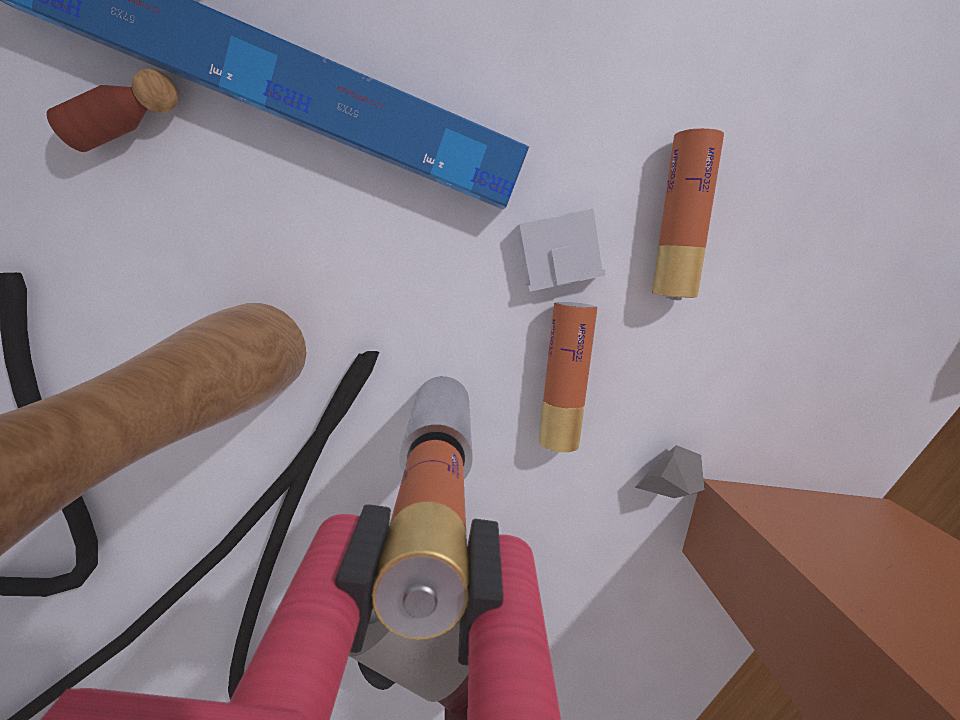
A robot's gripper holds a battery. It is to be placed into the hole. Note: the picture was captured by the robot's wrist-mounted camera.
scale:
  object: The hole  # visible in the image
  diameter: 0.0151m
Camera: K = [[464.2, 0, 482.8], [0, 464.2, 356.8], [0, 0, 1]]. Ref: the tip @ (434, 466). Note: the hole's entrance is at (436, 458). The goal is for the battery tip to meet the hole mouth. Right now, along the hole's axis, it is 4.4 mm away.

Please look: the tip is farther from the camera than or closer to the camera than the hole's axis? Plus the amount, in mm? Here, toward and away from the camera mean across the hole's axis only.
farther, 0.1 mm
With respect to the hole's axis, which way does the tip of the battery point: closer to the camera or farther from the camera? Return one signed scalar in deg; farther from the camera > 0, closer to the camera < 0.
5
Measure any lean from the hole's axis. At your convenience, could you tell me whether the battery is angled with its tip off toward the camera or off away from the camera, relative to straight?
Away
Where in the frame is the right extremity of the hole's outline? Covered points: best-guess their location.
(464, 461)
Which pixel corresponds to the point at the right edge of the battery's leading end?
(462, 469)
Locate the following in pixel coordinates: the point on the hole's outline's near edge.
(439, 431)
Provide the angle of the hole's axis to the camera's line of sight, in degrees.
26 degrees
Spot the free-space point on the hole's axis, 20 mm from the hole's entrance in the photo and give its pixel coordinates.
(431, 498)
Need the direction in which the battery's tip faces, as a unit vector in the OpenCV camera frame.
[-0.06, -0.15, 0.99]
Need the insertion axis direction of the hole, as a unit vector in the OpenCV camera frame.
[-0.05, -0.23, 0.97]
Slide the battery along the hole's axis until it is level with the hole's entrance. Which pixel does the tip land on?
(435, 459)
